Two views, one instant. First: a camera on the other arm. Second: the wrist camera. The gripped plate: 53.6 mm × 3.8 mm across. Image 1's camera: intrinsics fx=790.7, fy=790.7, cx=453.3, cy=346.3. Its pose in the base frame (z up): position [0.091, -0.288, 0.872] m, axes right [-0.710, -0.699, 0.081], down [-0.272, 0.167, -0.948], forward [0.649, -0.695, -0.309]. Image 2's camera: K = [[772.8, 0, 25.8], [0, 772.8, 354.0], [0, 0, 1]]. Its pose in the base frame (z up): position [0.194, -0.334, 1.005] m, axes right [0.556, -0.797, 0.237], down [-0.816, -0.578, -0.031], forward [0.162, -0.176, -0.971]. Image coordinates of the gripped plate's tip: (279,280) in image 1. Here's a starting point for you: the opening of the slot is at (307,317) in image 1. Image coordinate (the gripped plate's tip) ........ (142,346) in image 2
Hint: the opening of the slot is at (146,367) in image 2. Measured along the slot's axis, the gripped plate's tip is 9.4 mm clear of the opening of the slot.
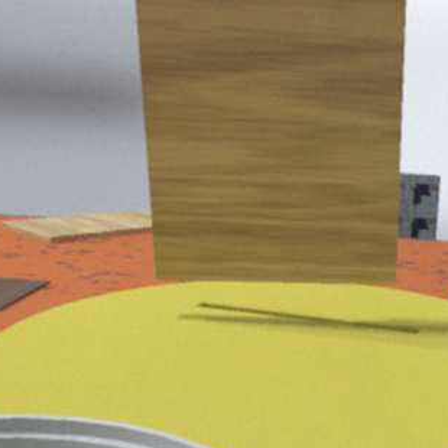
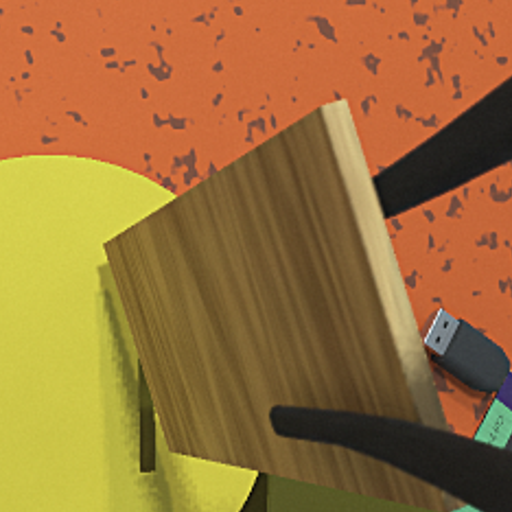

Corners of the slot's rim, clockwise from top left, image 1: (196,305), (204,301), (419,328), (416,333)
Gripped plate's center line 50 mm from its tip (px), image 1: (275,49)
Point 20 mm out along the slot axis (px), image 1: (309,234)
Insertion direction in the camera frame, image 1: [-0.08, 0.95, 0.31]
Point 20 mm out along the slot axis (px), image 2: (180,366)
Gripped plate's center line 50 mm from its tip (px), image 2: (234,331)
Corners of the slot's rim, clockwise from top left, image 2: (137,264), (152,264), (156,472), (141,472)
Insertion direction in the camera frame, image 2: [-0.24, 0.03, 0.97]
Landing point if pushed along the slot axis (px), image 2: (128,347)
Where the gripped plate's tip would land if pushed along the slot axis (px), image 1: (278,319)

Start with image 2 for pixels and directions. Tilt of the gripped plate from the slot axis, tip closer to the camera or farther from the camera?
Farther

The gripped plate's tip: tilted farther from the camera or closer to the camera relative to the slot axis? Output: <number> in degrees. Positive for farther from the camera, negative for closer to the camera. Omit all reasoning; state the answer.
3

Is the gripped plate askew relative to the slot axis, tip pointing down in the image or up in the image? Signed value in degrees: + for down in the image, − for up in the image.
1

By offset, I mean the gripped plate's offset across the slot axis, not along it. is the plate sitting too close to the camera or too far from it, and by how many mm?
too close to the camera, 4.6 mm

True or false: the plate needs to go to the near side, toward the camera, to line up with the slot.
False

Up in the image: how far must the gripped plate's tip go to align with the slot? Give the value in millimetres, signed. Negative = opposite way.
-5.6

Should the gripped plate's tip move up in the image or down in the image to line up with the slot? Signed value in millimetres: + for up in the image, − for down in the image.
-5.6

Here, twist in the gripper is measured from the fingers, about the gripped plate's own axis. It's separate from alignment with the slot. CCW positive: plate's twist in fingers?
+18°

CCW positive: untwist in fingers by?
-18°

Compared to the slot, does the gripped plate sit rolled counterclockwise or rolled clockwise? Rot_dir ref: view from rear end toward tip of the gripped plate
Counterclockwise
